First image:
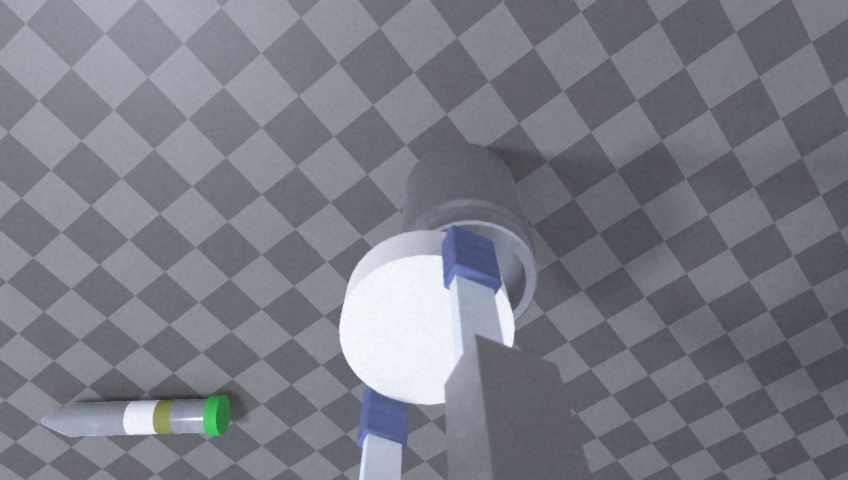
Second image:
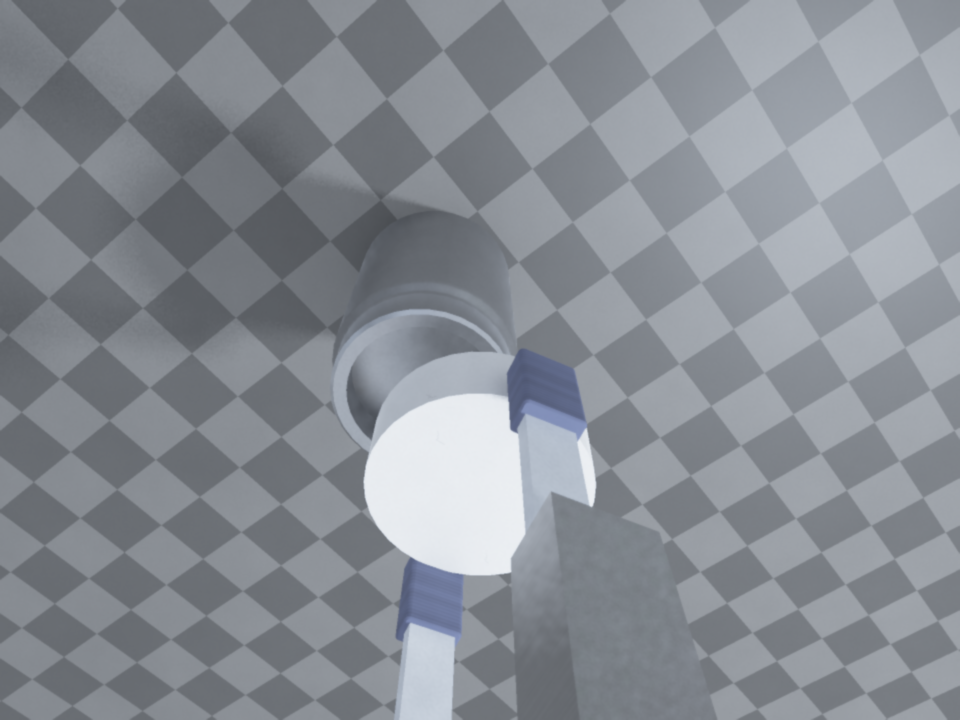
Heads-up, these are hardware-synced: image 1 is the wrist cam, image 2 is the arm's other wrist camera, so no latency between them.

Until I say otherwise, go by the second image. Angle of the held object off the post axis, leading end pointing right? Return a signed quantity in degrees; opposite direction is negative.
+1.1
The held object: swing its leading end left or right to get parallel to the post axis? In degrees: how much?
1.1° left
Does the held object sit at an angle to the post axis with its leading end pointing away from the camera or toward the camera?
Toward
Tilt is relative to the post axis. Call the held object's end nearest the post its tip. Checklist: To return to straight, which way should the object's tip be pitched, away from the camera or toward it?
The tip should be pitched 3.1° away from the camera.
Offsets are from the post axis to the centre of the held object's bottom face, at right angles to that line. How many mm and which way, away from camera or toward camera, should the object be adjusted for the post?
2.5 mm toward the camera.
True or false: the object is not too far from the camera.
False
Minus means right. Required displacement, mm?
16.2 mm
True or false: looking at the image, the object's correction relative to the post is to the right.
False
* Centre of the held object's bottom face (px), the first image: (426, 303)
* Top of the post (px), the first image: (469, 283)
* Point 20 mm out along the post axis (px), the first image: (472, 314)
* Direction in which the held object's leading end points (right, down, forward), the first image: [-0.01, -0.40, 0.91]
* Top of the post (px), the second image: (422, 395)
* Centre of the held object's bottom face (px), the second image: (480, 443)
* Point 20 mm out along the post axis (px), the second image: (417, 434)
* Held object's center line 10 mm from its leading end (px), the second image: (480, 467)
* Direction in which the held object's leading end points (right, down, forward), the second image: [0.01, -0.51, 0.86]
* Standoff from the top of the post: 18.9 mm
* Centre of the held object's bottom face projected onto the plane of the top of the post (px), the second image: (480, 406)
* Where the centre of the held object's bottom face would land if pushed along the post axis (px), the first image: (426, 275)
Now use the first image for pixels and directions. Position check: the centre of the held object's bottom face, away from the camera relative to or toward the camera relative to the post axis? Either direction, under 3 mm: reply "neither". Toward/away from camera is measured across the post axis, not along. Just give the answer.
Toward
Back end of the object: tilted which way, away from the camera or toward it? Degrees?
Toward the camera, 2.9°
